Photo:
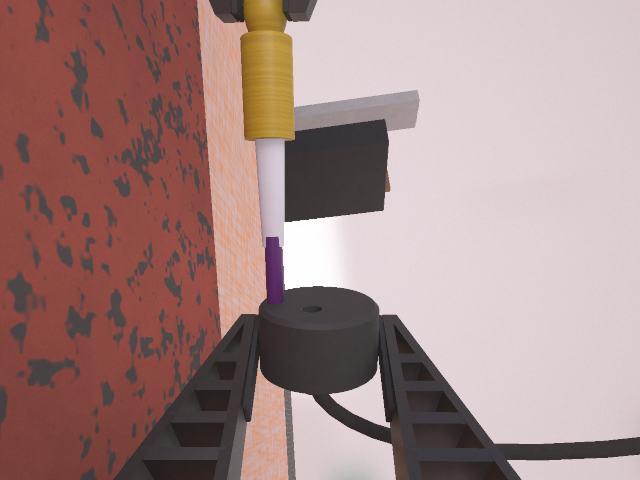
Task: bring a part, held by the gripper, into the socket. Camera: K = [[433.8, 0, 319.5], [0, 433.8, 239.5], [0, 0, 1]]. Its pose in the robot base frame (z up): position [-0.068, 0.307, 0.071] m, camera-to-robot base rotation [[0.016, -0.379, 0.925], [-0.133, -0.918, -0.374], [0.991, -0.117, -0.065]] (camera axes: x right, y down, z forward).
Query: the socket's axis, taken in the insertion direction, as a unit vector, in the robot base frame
[-0.20, -0.97, -0.13]

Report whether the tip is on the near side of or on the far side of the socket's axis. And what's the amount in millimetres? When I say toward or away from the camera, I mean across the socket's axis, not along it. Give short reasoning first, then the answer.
Tip at [275, 301], socket at [311, 308]
Gap along the axis ≈ 0.7 mm
Pushed straight in, it lands at [275, 304]
Its miss has a component of 5.1 px to the far side
Scale that way ≈ 1.21 px/mm
Offset = 5.1 / 1.21 = 4.2 mm
So: Far side, 4.2 mm

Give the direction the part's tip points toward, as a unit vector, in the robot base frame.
[-0.24, -0.96, -0.11]

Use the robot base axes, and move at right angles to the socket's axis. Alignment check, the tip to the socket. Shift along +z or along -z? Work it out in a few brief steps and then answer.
Move right ≈ 10.3 mm, along [0.08, -0.15, 0.99]
Move to the far side ≈ -4.2 mm, along [0.98, -0.18, -0.10]
z: 10.3 × 0.99 + -4.2 × -0.1 = 10.6 mm
So: +z

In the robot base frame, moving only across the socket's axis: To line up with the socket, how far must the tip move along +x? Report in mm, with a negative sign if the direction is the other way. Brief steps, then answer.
Move right ≈ 10.3 mm, along [0.08, -0.15, 0.99]
Move to the far side ≈ -4.2 mm, along [0.98, -0.18, -0.10]
x: 10.3 × 0.08 + -4.2 × 0.98 = -3.3 mm
So: -3.3

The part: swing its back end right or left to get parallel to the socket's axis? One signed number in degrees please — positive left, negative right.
-1

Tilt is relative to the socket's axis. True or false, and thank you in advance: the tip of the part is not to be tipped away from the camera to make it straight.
False

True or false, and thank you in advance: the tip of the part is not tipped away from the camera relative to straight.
True
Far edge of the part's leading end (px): [275, 299]
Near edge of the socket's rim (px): [312, 312]
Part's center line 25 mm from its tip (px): [272, 214]
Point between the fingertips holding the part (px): [263, 18]
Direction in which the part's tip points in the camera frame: [0.02, 0.99, 0.14]
